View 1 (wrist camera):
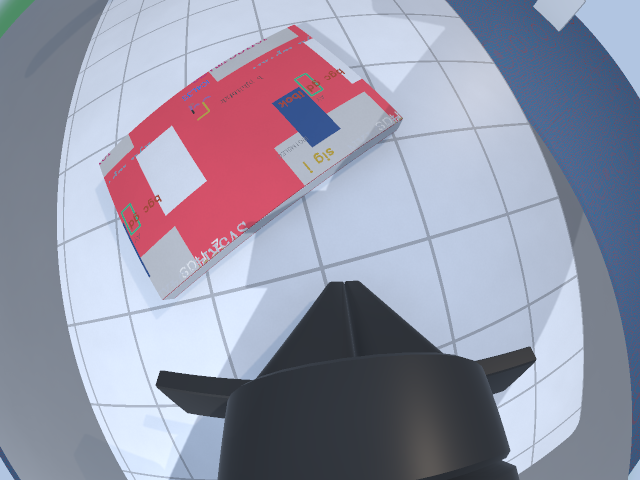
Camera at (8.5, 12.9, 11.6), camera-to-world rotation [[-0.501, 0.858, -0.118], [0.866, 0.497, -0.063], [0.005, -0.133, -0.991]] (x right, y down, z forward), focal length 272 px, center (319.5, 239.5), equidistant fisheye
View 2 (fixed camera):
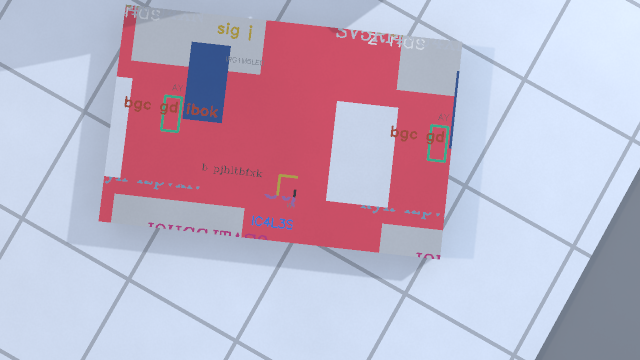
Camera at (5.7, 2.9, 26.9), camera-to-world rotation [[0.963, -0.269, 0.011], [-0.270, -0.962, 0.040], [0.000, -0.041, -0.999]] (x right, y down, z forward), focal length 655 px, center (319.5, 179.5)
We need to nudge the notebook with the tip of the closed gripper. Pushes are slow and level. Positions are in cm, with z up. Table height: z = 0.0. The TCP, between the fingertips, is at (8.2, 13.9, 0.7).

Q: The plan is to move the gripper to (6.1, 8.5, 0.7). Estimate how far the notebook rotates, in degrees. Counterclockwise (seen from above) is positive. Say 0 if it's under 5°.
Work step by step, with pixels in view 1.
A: The push goes from (343, 284) to (258, 175).
In view 1, it goes mostly up.
The center of mass is at (232, 137).
The push's line passes through the center of mass.
Pushing up, through the center of mass, slides it with almost no turn.
Answer: 0
